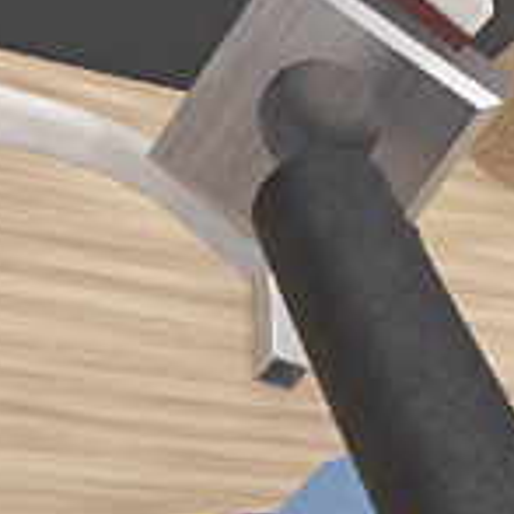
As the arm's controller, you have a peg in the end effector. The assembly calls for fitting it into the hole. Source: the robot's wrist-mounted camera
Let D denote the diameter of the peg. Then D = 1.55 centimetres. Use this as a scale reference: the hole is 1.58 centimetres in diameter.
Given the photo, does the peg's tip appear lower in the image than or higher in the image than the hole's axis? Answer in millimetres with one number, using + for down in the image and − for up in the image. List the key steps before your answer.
Tip at (316, 196), hole at (318, 119)
Gap along the axis ≈ 31.5 mm
Pushed straight in, it lands at (356, 131)
Its miss has a component of 11.1 px down in the image
Scale that way ≈ 7.69 px/mm
Offset = 11.1 / 7.69 = 1.4 mm
Answer: 1.4

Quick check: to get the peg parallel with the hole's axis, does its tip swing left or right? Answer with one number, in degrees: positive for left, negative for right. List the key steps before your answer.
Tip at (316, 196)
30 mm back along its center line: (400, 371)
If it were straight, that would be at (263, 279)
The difference has a component of 125.7 px right
At about 10.56 px/mm, that's 125.7 / 10.56 = 11.9 mm
Its tail end leans asin(11.9 / 30) = 23° that way, so its tip points left
Answer: -23

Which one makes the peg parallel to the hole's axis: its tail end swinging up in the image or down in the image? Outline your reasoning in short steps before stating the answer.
Tip at (316, 196)
30 mm back along its center line: (400, 371)
If it were straight, that would be at (263, 279)
The difference has a component of 103.7 px down in the image
At about 9.98 px/mm, that's 103.7 / 9.98 = 10.4 mm
Its tail end leans asin(10.4 / 30) = 20° that way, so its tip points up in the image
Answer: up

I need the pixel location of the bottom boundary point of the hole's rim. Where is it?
(320, 179)

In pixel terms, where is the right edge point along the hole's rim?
(379, 120)

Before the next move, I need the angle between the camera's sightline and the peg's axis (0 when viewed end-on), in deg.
38
